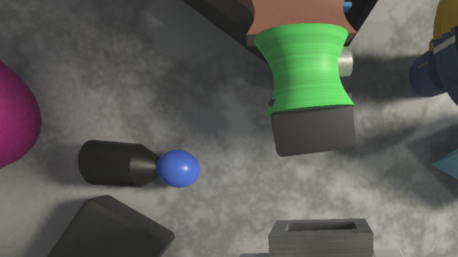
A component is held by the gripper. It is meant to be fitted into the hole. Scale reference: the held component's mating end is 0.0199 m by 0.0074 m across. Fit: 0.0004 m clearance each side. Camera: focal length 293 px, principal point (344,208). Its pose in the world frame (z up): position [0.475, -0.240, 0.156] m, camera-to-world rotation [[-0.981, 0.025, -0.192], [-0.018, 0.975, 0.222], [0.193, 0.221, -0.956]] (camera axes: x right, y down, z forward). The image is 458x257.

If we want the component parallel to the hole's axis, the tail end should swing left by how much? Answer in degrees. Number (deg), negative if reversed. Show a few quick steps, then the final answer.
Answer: Tip at (316,151)
30 mm back along its center line: (299,24)
If it were straight, that would be at (313,25)
The difference has a component of 13.8 px left
At about 4.21 px/mm, that's 13.8 / 4.21 = 3.3 mm
Its tail end leans asin(3.3 / 30) = 6° that way, so its tip points right
Answer: -6
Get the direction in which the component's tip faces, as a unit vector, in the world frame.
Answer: [-0.13, 0.99, 0.00]
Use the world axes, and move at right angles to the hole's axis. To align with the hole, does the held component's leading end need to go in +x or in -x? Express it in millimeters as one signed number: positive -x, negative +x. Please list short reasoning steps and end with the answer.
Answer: Move right ≈ 1.0 mm, along [-0.99, -0.02, 0.11]
Move away from the camera ≈ 6.0 mm, along [-0.11, 0.00, -0.99]
x: 1.0 × -0.99 + 6.0 × -0.11 = -1.6 mm
Answer: +1.6
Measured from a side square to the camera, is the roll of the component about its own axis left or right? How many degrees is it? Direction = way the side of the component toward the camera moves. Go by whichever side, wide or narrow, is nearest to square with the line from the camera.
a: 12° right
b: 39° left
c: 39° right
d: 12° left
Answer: a
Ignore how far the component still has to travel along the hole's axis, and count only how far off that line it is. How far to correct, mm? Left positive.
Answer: -1.0 mm
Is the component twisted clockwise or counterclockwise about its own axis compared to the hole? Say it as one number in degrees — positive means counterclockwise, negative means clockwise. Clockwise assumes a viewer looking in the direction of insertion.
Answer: +13
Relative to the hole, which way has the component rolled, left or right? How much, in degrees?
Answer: right, 13°
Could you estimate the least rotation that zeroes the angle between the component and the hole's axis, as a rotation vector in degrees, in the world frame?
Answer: [0, 0, -6]
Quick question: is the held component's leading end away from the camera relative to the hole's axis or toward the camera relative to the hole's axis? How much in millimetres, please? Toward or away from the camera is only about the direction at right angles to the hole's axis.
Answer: toward, 6.0 mm
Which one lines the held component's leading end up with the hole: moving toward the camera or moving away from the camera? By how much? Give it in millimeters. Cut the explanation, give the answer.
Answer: away, 6.0 mm
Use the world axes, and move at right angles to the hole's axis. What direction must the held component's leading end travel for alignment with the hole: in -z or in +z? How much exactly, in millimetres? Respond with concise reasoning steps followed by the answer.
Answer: Move right ≈ 1.0 mm, along [-0.99, -0.02, 0.11]
Move away from the camera ≈ 6.0 mm, along [-0.11, 0.00, -0.99]
z: 1.0 × 0.11 + 6.0 × -0.99 = -5.8 mm
Answer: -z, 5.8 mm
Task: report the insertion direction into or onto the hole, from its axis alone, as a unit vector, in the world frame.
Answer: [-0.02, 1.00, 0.00]
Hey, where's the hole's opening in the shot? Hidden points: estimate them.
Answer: (321,226)
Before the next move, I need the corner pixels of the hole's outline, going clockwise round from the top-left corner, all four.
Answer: (287,223), (354,221), (357,229), (284,231)
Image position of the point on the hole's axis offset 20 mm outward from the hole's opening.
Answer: (320,158)
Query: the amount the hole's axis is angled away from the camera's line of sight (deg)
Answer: 74°
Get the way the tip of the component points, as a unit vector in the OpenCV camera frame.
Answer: [0.11, 0.96, 0.25]
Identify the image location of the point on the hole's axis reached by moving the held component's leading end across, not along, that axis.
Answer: (319,151)
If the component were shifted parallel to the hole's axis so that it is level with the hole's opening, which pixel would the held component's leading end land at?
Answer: (318,232)
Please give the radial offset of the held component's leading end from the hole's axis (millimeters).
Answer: 6.1 mm
